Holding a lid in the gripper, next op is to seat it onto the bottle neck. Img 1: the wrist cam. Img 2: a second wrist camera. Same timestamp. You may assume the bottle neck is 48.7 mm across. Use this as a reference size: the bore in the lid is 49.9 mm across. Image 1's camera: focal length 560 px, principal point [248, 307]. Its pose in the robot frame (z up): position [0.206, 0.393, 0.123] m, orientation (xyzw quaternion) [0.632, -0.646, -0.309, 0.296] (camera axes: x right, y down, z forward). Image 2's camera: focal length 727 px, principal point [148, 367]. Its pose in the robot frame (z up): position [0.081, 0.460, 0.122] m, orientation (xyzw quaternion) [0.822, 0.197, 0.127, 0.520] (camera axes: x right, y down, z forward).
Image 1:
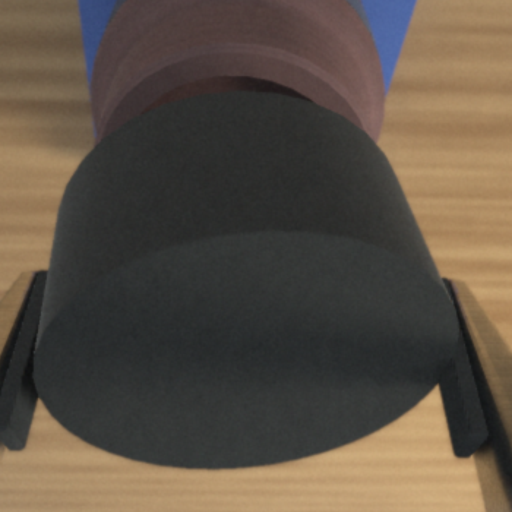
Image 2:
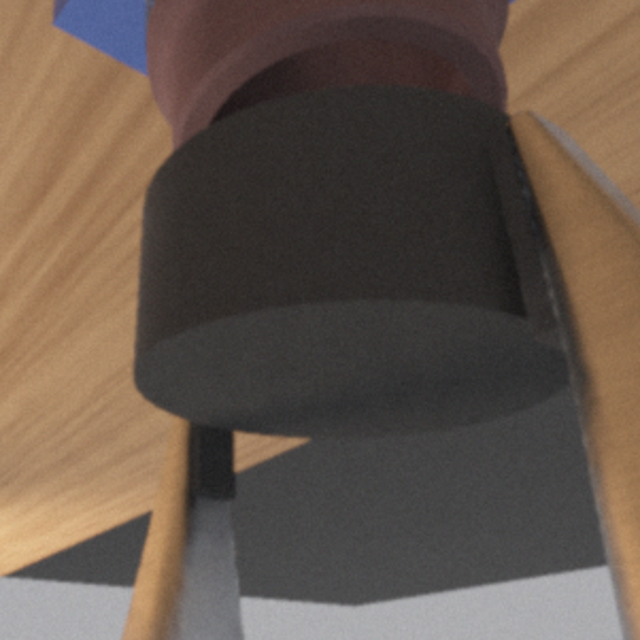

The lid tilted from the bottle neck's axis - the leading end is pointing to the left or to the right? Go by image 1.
Left
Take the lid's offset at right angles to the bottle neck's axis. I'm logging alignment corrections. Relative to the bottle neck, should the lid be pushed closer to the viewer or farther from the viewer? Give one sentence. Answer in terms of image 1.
It should be pushed closer to the viewer.
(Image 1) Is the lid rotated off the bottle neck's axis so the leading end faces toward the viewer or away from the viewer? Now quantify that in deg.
0°
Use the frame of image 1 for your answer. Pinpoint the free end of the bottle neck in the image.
[235, 185]
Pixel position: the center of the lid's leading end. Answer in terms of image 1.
[233, 247]
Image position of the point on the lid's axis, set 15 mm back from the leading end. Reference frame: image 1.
[243, 320]
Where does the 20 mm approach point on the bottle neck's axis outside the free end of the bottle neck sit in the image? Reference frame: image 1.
[232, 269]
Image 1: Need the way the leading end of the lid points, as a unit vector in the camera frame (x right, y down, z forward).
[-0.11, -0.77, 0.63]
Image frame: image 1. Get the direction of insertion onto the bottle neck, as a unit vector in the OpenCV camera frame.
[0.01, -0.77, 0.63]
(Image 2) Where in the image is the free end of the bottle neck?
[333, 149]
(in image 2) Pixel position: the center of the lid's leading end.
[333, 216]
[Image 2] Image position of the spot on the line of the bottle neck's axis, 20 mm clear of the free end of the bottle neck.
[349, 260]
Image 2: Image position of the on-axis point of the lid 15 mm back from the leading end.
[337, 313]
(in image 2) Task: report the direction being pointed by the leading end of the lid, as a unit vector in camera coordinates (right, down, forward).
[0.05, -0.94, 0.33]
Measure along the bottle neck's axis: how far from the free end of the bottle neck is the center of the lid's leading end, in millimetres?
13 mm
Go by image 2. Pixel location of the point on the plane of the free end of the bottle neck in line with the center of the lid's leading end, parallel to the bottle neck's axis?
[323, 144]
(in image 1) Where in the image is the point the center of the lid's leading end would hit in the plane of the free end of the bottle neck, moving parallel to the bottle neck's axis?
[235, 194]
